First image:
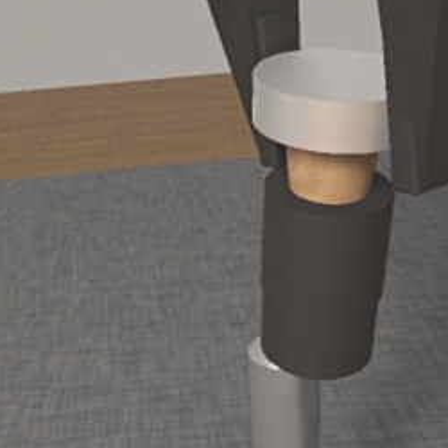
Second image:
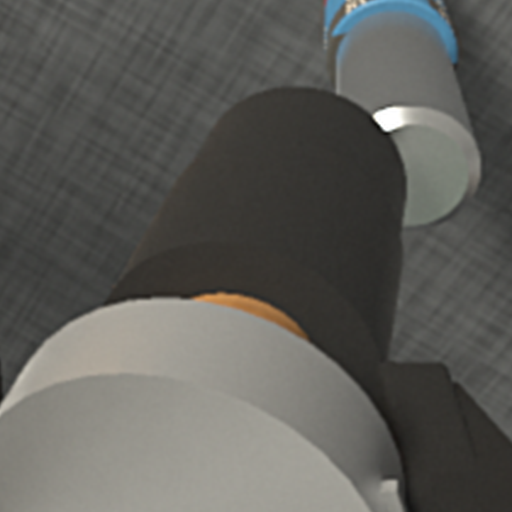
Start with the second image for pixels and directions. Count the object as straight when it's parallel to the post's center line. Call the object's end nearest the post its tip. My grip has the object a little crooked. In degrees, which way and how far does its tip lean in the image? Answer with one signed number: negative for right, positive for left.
-8°
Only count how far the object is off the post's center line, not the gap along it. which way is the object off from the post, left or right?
left
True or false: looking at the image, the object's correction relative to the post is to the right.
True
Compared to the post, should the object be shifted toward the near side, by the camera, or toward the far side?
Toward the far side, 3.5 mm.
